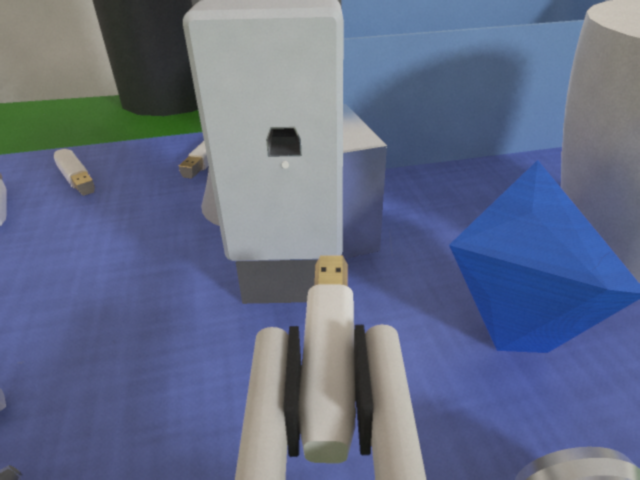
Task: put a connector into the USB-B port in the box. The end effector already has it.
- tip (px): (331, 266)
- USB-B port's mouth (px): (283, 142)
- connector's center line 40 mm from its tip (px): (327, 405)
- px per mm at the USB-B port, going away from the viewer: 3.4
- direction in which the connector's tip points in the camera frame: [0.03, -0.60, 0.80]
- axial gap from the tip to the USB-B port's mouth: 0.0260 m
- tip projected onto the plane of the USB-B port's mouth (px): (329, 209)
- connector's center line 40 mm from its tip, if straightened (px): (337, 404)
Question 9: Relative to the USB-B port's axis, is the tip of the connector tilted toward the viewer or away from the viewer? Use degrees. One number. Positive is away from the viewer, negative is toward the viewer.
0
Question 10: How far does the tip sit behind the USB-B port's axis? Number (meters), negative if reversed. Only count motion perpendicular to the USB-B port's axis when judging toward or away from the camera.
0.0213
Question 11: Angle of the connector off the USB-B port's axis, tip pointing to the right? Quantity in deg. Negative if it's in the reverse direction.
3
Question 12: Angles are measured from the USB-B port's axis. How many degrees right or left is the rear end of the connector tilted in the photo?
3° left.
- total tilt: 3°
